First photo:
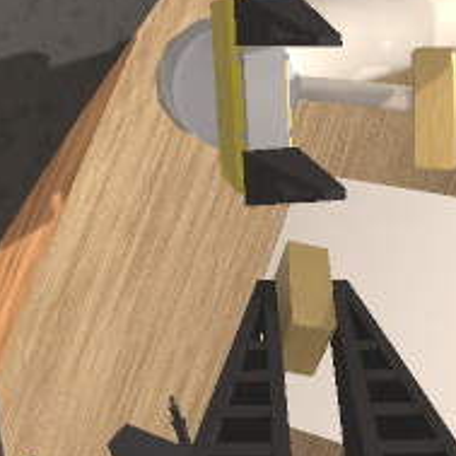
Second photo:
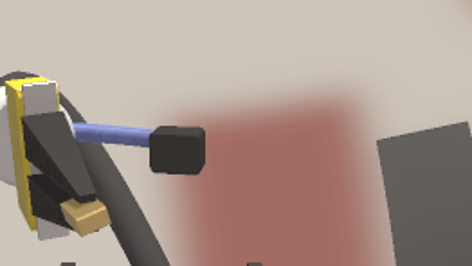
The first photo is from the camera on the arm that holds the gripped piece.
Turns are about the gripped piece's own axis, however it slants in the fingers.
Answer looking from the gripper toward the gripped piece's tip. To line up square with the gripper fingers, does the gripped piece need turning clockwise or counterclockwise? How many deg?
counterclockwise, 14°
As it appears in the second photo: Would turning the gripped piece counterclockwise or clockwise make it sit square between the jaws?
clockwise
